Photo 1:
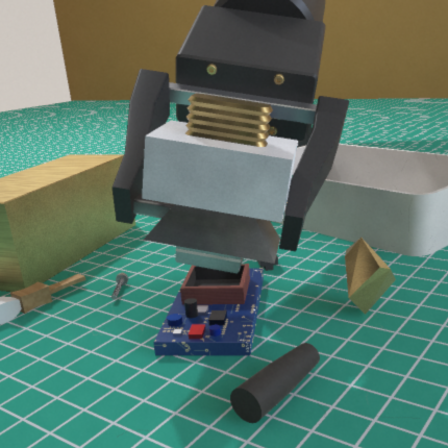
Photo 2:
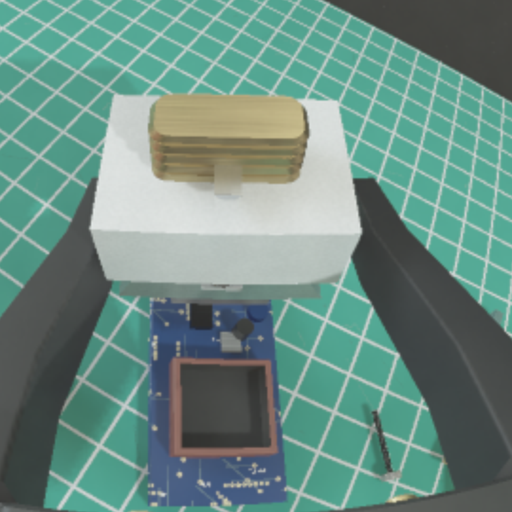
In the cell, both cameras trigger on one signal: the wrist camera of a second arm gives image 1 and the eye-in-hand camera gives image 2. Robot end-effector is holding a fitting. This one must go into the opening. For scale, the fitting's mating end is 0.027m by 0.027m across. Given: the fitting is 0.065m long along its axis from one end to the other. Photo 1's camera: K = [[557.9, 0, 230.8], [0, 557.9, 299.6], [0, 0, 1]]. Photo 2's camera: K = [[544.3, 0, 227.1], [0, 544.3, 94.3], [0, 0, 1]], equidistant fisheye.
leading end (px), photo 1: [212, 256]
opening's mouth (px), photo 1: [215, 275]
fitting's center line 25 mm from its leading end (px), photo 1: [219, 201]
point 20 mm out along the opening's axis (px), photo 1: [212, 238]
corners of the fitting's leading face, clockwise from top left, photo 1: [190, 241], [245, 251], [237, 273], [176, 262]
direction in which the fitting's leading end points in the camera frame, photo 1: [-0.12, 0.88, 0.46]
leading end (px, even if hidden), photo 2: [219, 264]
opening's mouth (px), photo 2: [225, 405]
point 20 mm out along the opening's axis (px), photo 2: [242, 392]
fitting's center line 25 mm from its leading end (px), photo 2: [222, 220]
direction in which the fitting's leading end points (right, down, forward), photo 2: [-0.04, 0.70, 0.71]
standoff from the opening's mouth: 24.6 mm
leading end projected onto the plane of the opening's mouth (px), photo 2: [202, 294]
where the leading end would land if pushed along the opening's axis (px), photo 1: [217, 307]

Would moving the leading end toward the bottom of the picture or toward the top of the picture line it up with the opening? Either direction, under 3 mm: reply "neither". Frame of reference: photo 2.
down

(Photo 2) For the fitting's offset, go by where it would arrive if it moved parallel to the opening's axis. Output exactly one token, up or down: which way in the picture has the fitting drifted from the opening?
up

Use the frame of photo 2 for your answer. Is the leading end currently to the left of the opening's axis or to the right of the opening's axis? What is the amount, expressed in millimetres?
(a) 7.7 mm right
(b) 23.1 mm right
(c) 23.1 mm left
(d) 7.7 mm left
d

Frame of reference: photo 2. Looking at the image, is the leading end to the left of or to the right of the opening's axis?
left

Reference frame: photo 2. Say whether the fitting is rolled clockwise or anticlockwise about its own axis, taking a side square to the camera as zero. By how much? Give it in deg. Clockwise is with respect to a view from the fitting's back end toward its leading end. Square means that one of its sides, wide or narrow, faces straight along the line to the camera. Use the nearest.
3.3 deg anticlockwise

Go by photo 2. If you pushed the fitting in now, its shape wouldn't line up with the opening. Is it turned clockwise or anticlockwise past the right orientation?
It's turned clockwise past it.

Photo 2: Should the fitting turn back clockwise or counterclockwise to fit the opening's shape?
counterclockwise

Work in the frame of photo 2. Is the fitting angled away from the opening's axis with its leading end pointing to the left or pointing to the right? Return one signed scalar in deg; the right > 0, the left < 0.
11.4

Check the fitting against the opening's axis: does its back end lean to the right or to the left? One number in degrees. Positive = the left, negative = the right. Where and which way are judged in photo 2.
11.4
